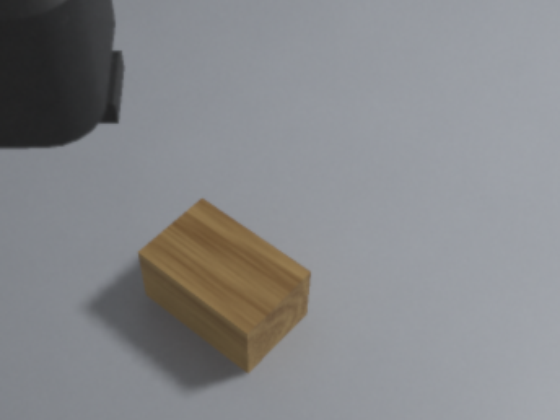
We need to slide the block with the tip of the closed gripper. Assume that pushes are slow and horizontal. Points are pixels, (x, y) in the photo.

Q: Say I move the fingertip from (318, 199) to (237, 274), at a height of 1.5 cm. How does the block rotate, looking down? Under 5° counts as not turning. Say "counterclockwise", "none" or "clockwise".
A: none
